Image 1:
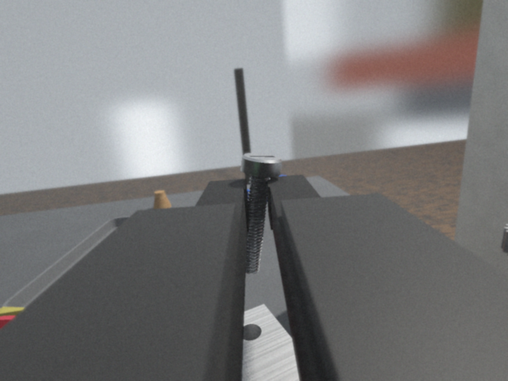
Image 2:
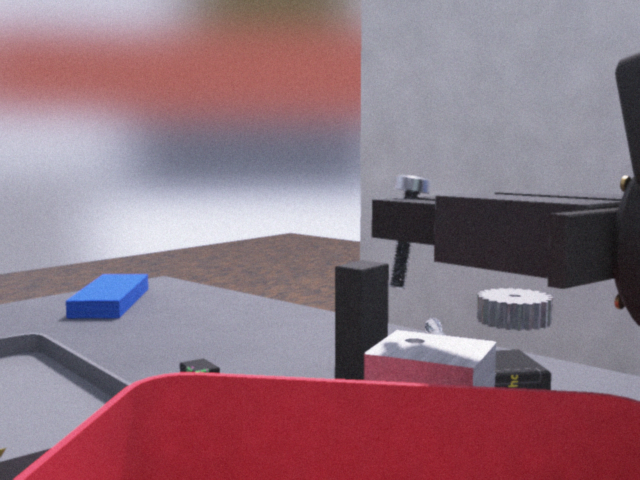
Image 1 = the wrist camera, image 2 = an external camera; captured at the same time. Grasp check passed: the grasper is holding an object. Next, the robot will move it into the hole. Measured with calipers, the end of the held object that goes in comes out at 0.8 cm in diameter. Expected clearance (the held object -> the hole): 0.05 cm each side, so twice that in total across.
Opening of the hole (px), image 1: (250,331)
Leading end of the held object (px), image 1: (249,269)
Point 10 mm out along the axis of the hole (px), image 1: (247,311)
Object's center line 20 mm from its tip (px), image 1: (254,225)
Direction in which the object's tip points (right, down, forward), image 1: [-0.10, 0.95, 0.30]
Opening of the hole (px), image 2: (414,340)
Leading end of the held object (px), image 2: (396,287)
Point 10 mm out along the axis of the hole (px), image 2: (415,317)
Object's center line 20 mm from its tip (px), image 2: (404,241)
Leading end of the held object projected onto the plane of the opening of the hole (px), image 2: (396,333)
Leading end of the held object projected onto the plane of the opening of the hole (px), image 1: (254,310)
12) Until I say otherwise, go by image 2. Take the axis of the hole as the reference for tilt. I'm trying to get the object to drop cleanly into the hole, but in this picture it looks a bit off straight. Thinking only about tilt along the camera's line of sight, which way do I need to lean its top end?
Toward the camera
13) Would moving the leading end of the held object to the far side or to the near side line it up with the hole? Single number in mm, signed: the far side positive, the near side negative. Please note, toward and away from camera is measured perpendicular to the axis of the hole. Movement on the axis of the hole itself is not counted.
-9.9
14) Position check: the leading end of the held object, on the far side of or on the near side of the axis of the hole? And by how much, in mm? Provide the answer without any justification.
9.9 mm to the far side
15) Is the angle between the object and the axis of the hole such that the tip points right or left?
Left
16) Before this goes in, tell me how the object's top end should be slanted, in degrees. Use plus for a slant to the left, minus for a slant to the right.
+8°
